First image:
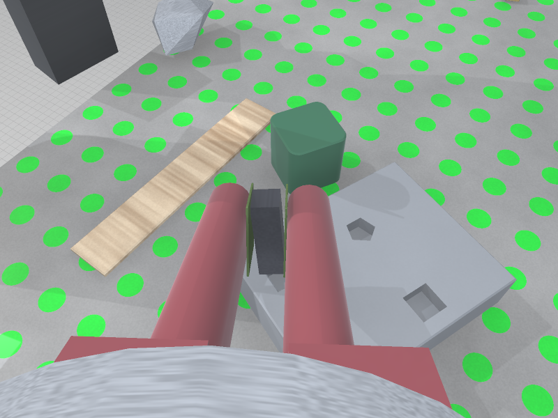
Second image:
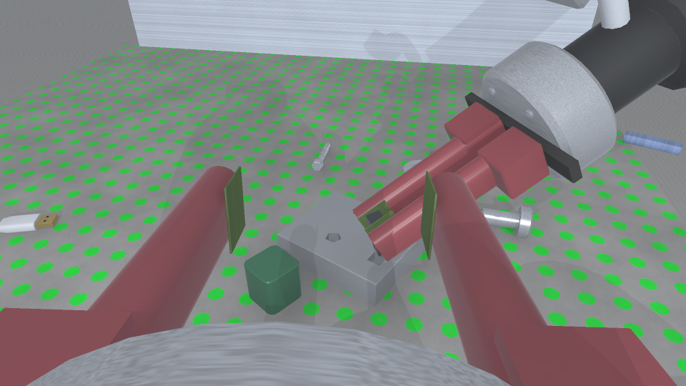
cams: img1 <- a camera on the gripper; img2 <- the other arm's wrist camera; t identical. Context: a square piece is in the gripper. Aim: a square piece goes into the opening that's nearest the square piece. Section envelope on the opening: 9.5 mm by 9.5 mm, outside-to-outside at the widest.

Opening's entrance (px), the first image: [282, 274]
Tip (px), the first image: [272, 264]
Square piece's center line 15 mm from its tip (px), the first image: [269, 232]
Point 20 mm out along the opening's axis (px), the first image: [282, 244]
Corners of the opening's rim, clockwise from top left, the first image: [264, 270], [286, 258], [300, 277], [278, 290]
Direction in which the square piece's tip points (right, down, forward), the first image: [0.07, 0.76, 0.64]
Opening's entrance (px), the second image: [377, 257]
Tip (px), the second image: [382, 248]
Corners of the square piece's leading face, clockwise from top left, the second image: [373, 246], [385, 241], [391, 250], [378, 256]
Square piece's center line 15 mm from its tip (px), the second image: [378, 233]
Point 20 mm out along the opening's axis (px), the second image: [378, 233]
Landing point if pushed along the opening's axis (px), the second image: [381, 260]
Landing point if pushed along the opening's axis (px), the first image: [273, 278]

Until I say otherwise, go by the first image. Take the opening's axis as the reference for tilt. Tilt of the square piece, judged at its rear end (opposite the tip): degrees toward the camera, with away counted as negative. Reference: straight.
-13.8°

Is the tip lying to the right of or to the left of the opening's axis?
Left

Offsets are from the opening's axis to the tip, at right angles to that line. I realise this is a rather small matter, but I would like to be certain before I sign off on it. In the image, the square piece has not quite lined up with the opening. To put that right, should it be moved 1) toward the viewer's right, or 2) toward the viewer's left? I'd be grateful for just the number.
1

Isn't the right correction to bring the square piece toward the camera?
No

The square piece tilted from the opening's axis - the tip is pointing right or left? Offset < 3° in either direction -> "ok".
Right

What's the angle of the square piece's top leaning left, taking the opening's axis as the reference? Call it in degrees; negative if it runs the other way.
4.1

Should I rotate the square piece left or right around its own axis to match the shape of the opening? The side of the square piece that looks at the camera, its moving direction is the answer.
Right

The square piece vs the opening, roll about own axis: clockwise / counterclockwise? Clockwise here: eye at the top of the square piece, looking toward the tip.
Clockwise

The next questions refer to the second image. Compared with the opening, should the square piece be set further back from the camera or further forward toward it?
Further back

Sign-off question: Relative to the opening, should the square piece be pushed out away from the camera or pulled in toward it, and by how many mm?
Out away from the camera, 2.2 mm
